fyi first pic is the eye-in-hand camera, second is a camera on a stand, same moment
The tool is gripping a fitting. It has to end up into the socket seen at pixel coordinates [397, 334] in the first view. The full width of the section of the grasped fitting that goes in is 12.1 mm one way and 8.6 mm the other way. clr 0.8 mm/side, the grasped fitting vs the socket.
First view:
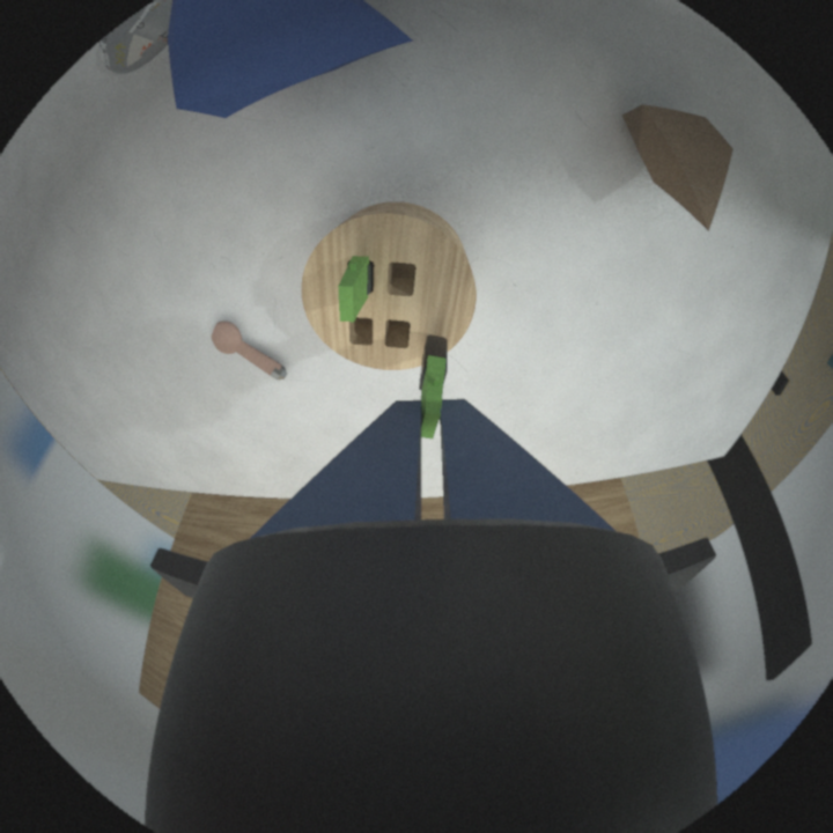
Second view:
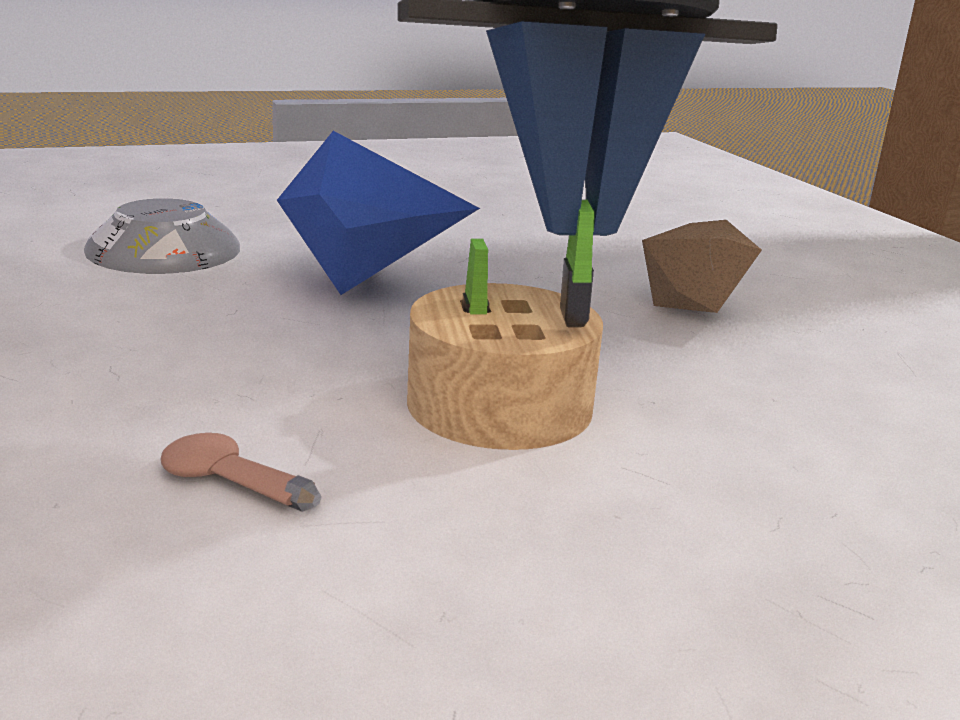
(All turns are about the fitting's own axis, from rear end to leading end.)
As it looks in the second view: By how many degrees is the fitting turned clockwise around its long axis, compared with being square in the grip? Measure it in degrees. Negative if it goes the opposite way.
11

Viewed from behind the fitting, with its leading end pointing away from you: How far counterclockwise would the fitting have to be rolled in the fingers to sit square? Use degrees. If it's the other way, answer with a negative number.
11

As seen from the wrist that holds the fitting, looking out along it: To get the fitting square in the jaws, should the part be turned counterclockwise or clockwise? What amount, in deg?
Counterclockwise, 11°

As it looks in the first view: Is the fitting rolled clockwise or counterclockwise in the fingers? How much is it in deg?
Clockwise, 11°

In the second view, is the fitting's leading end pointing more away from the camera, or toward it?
Away

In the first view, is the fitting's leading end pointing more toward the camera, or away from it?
Away
